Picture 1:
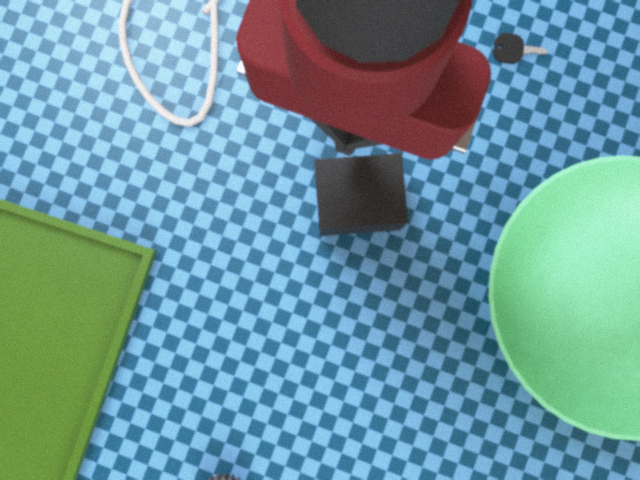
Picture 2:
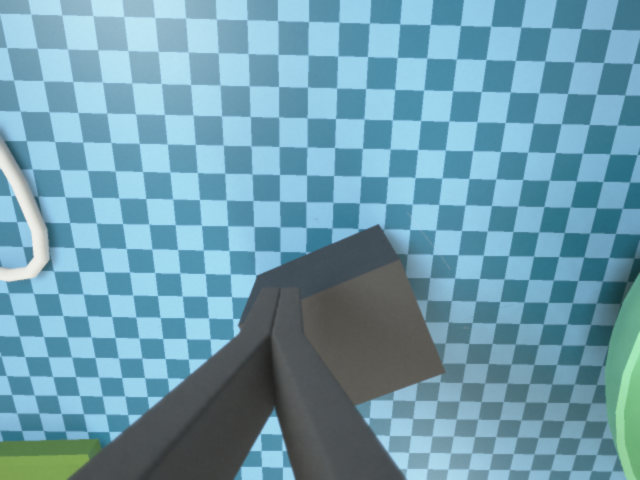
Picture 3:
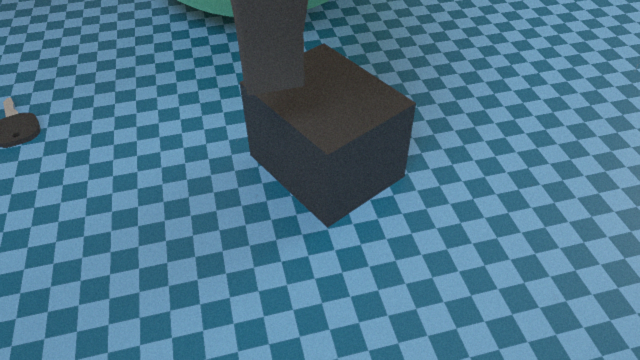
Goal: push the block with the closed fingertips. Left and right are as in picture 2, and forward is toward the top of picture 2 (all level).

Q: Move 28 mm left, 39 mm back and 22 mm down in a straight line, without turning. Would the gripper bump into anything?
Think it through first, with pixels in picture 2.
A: Path of the gripper's tip: (282, 321) to (214, 385)
Height above the table: 69 mm to 48 mm
Nothing is in the way.
Answer: No.
